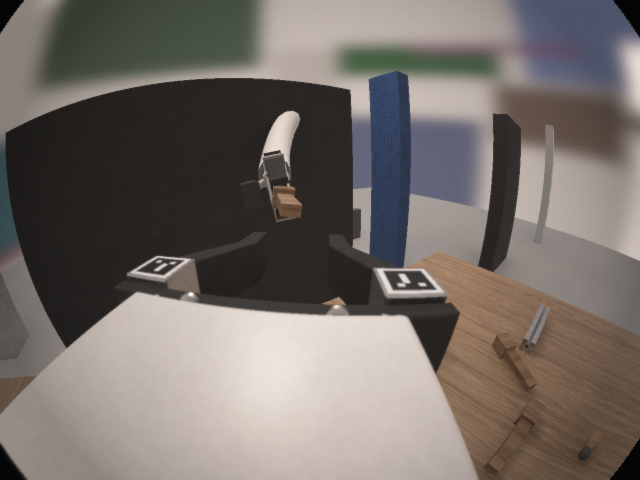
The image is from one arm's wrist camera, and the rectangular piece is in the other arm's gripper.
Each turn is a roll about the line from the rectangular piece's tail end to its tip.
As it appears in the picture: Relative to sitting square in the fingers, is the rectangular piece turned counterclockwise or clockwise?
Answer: clockwise
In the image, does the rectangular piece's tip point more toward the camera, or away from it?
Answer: toward
